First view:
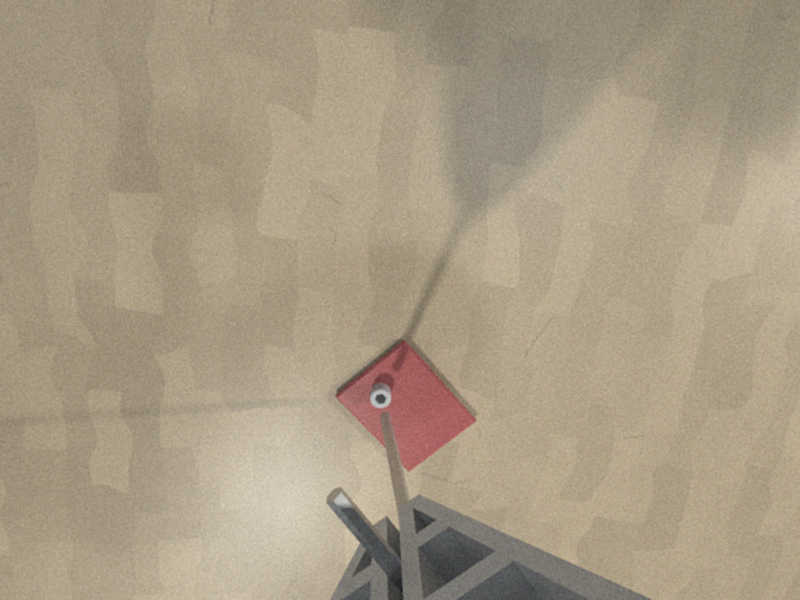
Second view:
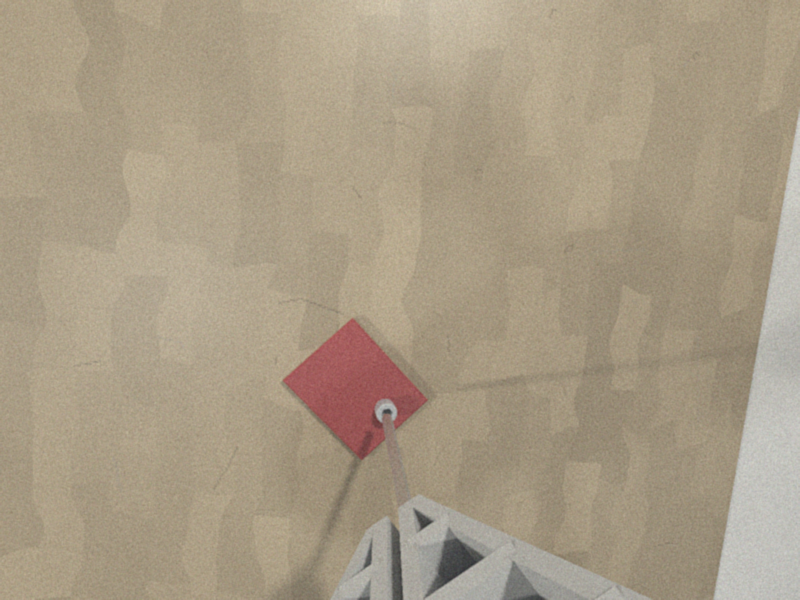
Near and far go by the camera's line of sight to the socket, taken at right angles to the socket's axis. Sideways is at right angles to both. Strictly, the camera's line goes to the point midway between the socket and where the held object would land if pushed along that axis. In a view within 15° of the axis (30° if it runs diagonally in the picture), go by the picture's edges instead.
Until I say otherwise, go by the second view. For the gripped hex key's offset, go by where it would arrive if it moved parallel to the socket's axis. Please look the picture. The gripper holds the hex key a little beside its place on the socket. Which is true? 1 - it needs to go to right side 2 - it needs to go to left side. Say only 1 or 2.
1
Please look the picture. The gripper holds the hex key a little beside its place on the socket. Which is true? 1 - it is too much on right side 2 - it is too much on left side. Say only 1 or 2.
2
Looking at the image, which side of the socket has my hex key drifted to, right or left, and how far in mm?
Left, 1 mm
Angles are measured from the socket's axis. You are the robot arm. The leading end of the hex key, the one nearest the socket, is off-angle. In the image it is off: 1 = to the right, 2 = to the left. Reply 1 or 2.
1
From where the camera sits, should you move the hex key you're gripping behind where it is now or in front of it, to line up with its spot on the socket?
Behind
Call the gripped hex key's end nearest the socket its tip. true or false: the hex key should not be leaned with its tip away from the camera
false
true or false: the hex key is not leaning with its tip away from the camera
true
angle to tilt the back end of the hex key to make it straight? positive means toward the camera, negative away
+2°
